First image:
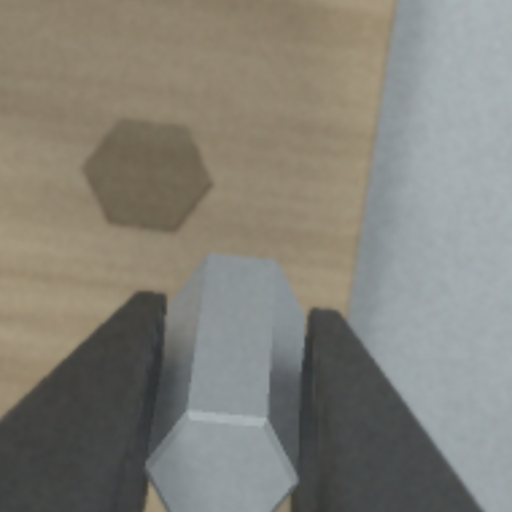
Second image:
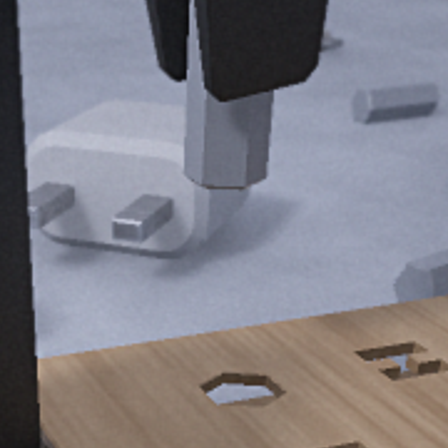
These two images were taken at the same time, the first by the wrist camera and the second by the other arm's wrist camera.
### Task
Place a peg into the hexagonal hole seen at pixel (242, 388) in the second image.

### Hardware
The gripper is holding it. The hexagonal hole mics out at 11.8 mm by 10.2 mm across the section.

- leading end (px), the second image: (224, 179)
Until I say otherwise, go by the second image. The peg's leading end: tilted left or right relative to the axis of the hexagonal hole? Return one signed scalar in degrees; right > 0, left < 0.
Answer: 0
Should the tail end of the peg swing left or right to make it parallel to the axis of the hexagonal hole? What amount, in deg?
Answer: 0°
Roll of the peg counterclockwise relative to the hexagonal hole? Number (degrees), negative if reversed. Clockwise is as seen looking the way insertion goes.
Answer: 2
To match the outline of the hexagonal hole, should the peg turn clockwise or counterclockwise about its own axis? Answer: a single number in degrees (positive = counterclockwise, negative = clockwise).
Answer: -2
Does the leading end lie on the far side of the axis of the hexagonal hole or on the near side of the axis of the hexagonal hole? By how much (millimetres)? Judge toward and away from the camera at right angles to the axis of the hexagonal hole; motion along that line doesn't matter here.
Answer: 8 mm to the far side
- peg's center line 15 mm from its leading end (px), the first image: (228, 399)
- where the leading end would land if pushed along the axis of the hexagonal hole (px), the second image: (213, 362)
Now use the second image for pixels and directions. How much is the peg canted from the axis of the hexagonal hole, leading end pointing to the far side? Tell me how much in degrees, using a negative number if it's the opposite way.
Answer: 0
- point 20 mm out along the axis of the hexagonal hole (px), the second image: (255, 236)
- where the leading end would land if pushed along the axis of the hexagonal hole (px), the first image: (249, 189)
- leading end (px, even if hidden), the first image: (237, 307)
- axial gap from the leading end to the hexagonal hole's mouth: 24 mm
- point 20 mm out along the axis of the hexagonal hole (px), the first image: (125, 271)
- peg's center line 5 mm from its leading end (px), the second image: (227, 136)
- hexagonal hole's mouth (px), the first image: (147, 177)
